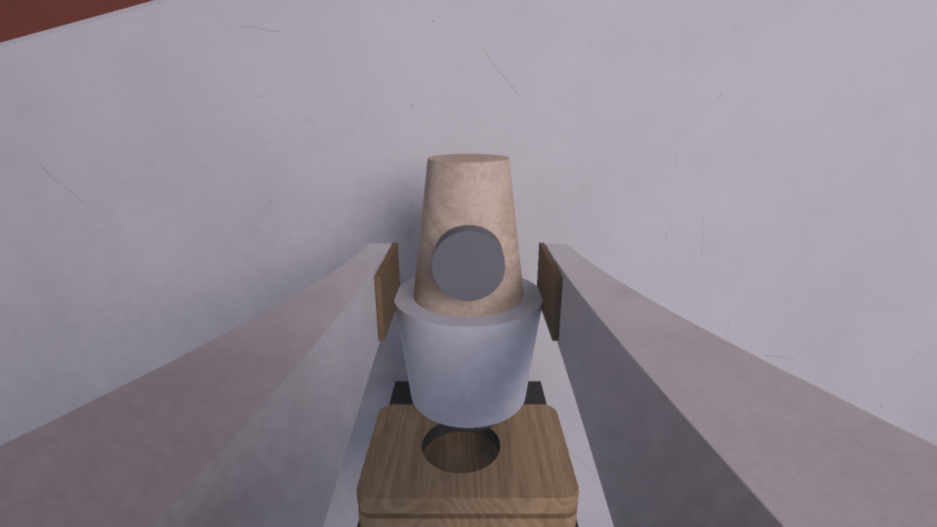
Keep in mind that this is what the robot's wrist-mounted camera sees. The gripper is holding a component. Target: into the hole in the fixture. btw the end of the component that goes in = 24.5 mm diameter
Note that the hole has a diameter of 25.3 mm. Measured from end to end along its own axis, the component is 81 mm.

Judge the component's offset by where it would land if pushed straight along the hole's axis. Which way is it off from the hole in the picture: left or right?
Right
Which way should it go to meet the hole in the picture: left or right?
Left
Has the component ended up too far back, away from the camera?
Yes
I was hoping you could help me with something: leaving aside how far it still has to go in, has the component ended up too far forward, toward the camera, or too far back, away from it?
back
